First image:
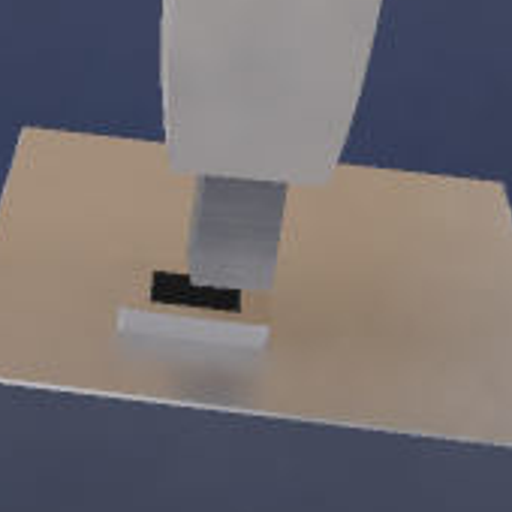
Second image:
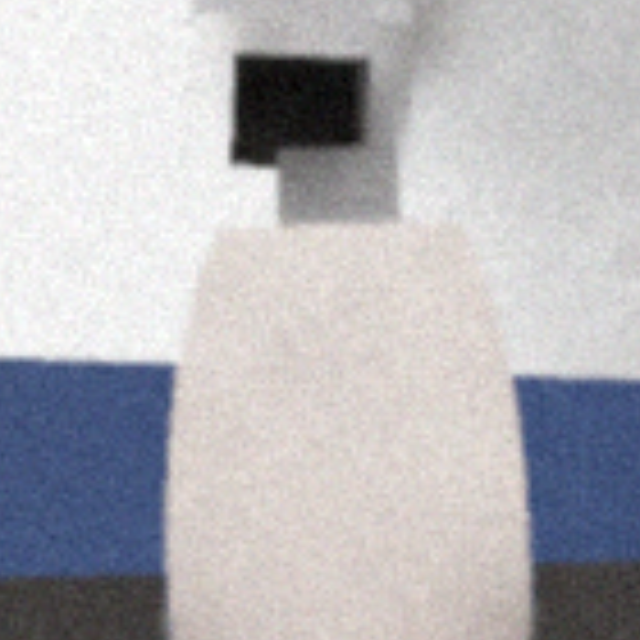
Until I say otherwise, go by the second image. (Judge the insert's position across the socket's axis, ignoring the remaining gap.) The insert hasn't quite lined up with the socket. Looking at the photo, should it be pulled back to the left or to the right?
It should be pulled back to the left.

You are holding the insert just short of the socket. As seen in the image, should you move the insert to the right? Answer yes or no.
No

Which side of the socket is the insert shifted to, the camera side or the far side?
The far side, 4 mm.

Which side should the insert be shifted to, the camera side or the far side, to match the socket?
The camera side, 4 mm.

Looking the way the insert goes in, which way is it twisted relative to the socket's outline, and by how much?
Counterclockwise, 4°
